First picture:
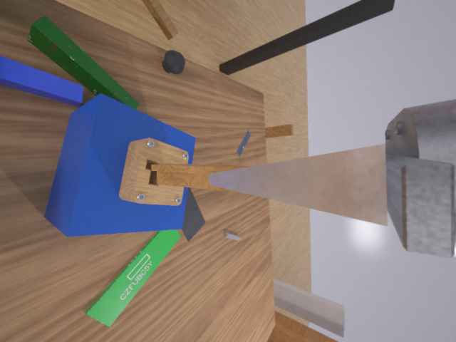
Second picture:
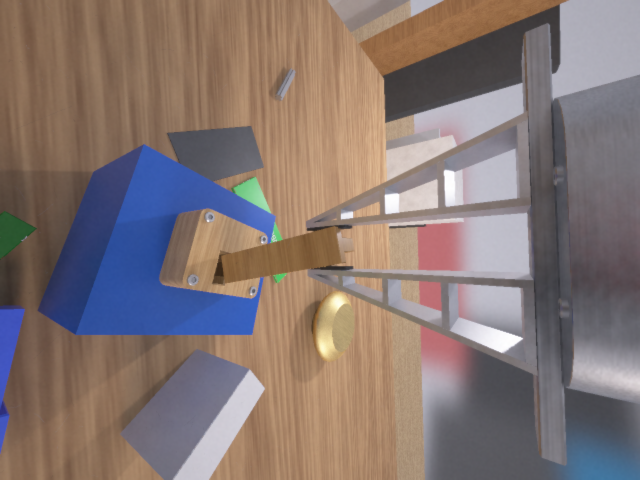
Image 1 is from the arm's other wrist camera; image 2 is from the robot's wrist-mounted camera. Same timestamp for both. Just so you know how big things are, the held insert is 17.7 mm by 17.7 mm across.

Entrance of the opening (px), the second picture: [230, 270]
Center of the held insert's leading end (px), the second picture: [233, 268]
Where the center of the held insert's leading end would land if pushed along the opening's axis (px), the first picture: [157, 173]
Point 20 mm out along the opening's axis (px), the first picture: [169, 173]
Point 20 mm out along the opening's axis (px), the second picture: [250, 271]
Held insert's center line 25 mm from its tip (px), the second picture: [261, 262]
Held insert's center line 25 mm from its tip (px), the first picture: [181, 175]
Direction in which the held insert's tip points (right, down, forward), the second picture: [-0.84, 0.19, 0.51]
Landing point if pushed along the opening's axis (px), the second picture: [230, 268]
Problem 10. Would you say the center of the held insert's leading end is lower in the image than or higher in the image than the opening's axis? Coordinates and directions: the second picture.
Higher
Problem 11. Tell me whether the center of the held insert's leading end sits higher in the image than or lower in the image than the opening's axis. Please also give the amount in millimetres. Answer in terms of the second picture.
Higher, 1.2 mm
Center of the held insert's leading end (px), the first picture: [159, 173]
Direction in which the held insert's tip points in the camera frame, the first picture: [-0.89, -0.05, 0.45]
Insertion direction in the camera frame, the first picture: [-0.80, -0.02, 0.61]
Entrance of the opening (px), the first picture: [156, 173]
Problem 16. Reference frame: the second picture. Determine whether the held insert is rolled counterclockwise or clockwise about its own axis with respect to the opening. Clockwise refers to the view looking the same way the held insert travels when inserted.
Counterclockwise
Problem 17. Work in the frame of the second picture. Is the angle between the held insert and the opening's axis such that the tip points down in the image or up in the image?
Down
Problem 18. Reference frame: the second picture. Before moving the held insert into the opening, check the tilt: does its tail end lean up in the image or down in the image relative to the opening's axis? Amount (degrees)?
Up, 10 degrees
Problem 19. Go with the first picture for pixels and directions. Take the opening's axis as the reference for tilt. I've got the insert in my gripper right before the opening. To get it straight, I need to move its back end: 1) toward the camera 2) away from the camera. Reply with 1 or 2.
1
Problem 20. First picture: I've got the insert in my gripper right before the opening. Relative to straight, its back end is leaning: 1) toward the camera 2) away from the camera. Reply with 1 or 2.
2
